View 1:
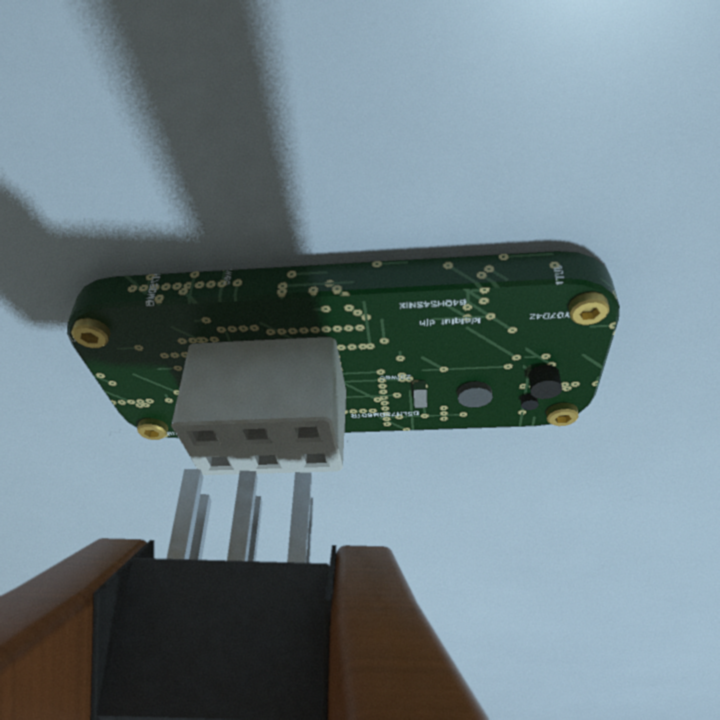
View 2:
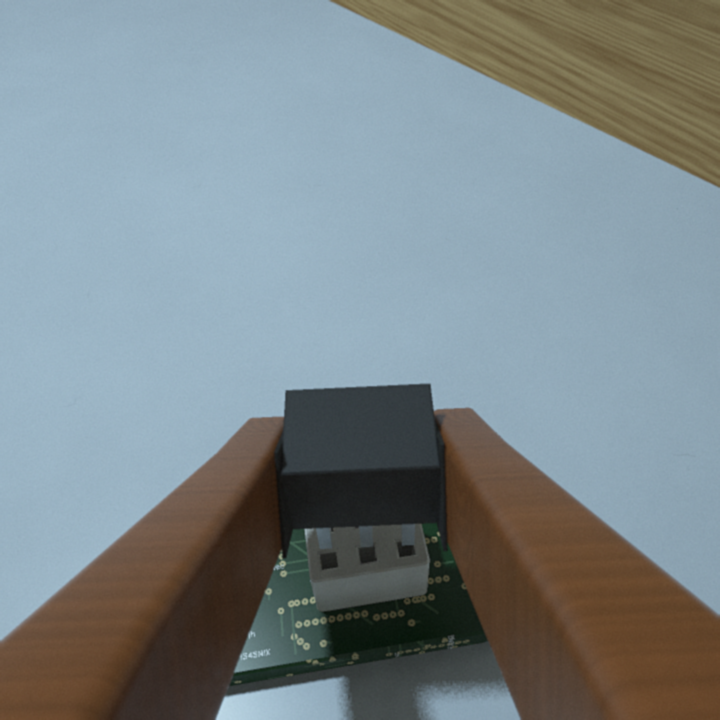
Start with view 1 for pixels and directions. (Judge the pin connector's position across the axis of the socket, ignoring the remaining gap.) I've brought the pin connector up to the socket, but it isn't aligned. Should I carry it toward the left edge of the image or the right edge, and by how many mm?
The right edge, 1 mm

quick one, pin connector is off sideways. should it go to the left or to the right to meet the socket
to the right

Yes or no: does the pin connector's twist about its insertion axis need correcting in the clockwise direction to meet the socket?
No

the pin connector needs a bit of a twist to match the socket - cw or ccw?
ccw

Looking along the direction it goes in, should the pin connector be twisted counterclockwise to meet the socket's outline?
Yes.
